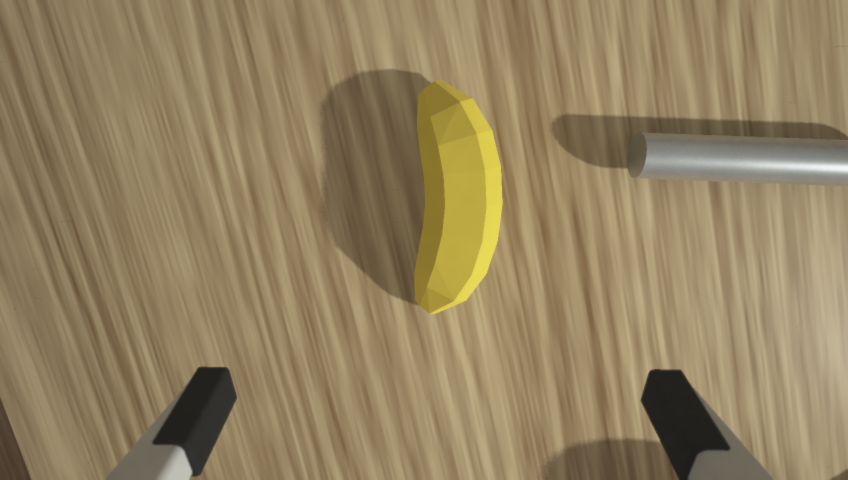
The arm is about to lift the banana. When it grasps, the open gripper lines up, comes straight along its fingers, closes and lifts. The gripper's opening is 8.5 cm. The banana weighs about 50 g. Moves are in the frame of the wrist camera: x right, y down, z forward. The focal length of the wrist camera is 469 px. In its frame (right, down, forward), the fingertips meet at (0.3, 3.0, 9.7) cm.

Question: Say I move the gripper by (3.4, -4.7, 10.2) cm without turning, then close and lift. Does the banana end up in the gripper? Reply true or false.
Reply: true
